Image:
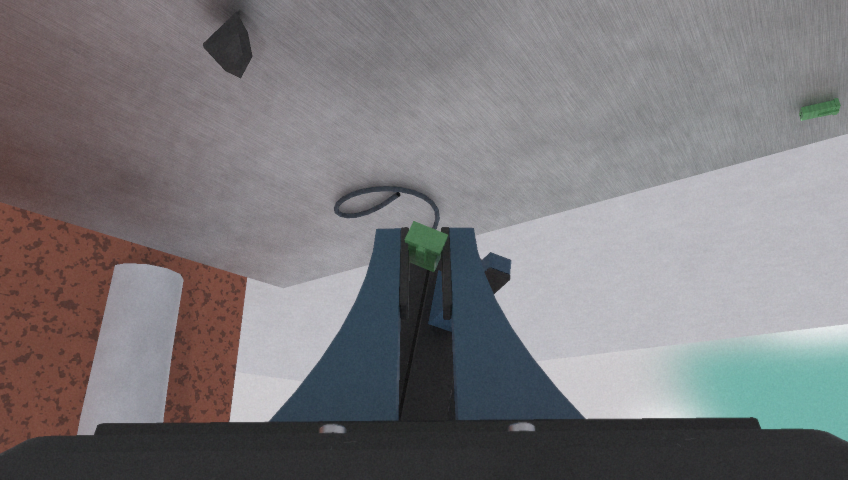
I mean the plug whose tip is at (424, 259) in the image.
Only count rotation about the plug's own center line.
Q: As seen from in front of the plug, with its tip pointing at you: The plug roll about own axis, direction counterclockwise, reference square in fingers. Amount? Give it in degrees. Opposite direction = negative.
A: 24
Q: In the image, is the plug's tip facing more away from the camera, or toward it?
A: Away
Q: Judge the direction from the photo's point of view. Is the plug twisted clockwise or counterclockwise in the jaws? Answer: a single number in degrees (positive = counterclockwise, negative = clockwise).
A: -24
